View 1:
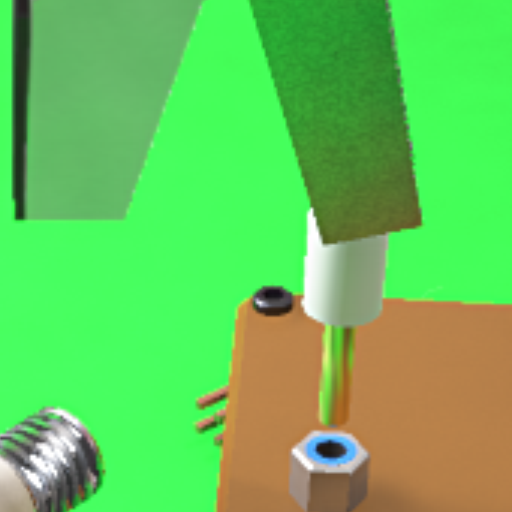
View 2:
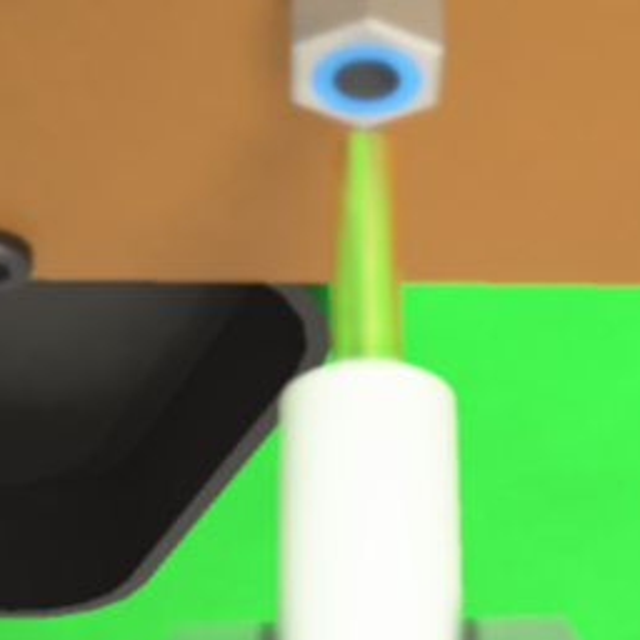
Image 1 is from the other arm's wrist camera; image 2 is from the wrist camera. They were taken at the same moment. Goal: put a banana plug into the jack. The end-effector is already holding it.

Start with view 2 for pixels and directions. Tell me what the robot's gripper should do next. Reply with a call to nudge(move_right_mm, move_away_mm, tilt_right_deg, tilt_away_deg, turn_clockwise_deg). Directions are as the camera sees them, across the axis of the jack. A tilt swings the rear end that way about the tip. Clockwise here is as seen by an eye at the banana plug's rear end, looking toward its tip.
nudge(0.1, 0.0, 0, 0, 0)
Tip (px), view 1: (333, 421)
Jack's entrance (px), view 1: (331, 449)
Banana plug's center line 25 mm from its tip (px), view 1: (346, 258)
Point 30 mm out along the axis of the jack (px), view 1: (346, 255)
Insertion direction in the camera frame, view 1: [0.03, 0.80, 0.59]
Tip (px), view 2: (365, 143)
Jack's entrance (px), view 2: (366, 80)
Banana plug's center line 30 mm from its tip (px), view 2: (369, 600)
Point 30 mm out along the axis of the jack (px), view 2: (371, 521)
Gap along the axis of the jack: 4.7 mm
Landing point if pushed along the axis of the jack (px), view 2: (364, 79)
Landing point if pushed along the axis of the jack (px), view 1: (330, 450)
